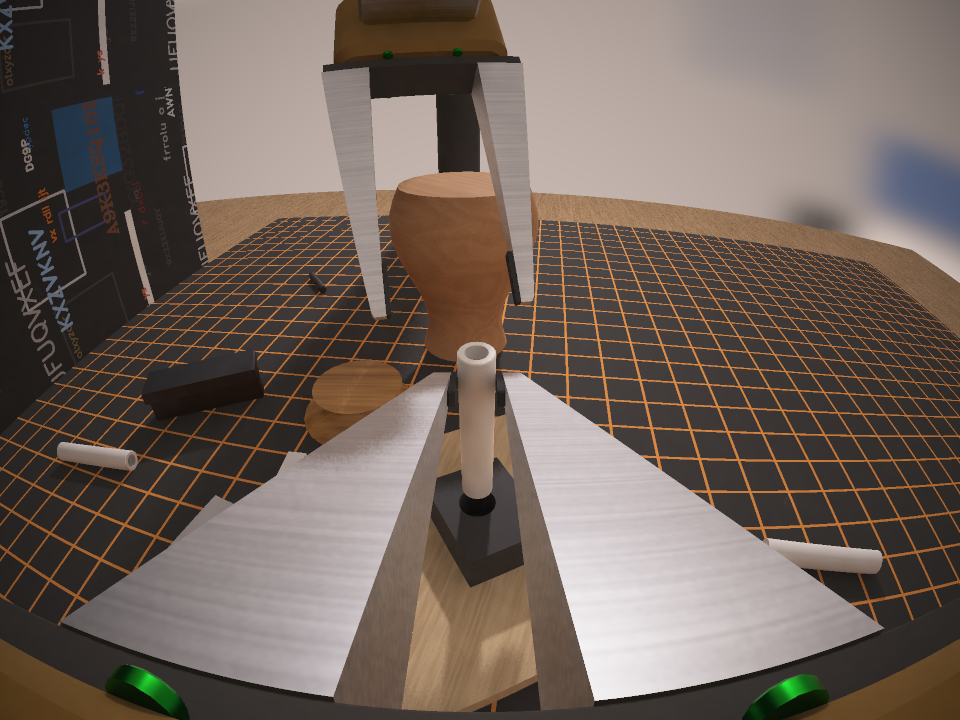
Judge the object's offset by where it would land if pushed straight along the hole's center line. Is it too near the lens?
No
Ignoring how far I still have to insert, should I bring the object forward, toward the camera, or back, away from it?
I should bring it forward.
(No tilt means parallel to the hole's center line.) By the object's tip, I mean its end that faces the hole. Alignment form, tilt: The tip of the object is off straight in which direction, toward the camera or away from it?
The tip is off straight by 5° away from the camera.
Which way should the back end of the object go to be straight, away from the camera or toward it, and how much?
Away from the camera, 5 degrees.
